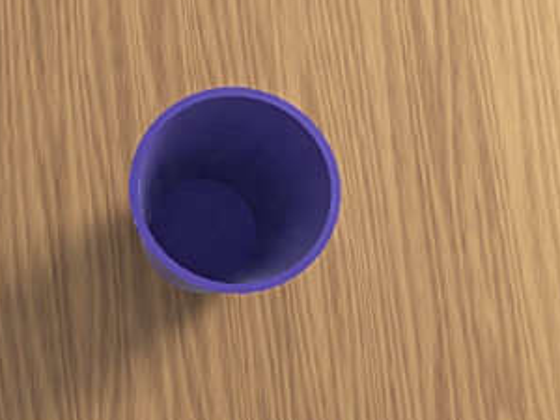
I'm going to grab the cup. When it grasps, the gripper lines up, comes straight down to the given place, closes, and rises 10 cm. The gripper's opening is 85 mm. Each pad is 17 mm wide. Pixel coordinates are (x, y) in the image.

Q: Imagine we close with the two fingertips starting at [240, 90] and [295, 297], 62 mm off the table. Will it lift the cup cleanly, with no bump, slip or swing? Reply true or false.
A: true
